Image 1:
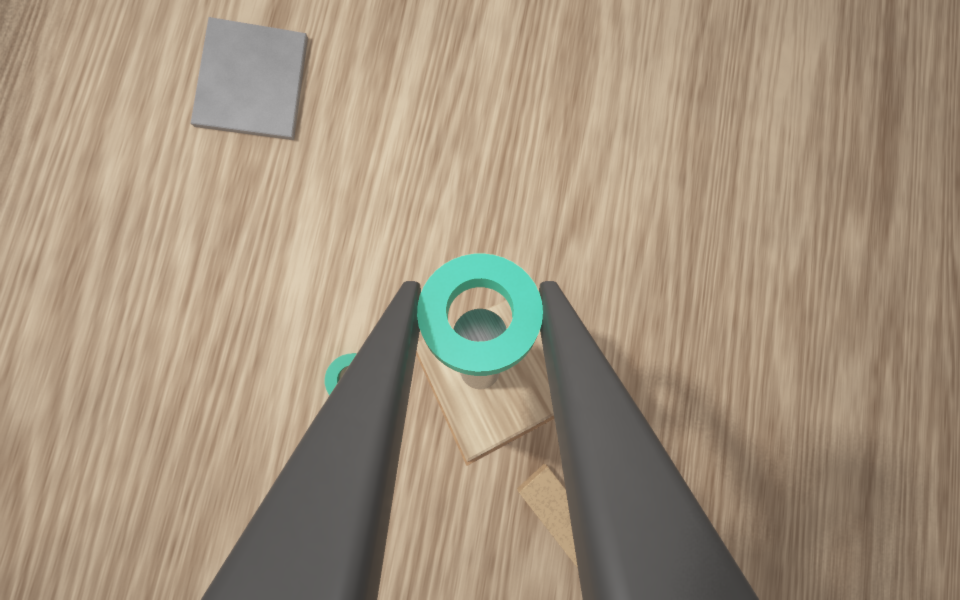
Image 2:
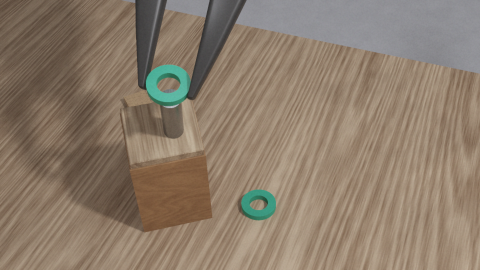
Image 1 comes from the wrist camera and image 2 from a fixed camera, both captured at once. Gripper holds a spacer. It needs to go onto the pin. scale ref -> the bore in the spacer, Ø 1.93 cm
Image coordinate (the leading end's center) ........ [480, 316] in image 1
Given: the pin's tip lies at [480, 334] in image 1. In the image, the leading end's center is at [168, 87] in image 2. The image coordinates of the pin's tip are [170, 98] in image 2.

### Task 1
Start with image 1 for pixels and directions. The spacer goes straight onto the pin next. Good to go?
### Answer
Yes. It's lined up and straight, so push it straight on.
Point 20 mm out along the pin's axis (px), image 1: [480, 313]
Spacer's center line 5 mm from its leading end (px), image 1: [479, 311]
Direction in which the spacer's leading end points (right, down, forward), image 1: [0.01, 0.37, 0.93]
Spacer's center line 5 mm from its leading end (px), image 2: [168, 84]
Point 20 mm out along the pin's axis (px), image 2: [168, 85]
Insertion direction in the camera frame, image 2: [-0.04, 0.47, 0.88]
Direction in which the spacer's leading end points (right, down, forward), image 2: [-0.05, 0.47, 0.88]
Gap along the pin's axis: 17.0 mm
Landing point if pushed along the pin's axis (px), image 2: [170, 98]
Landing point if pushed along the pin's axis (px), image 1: [480, 333]
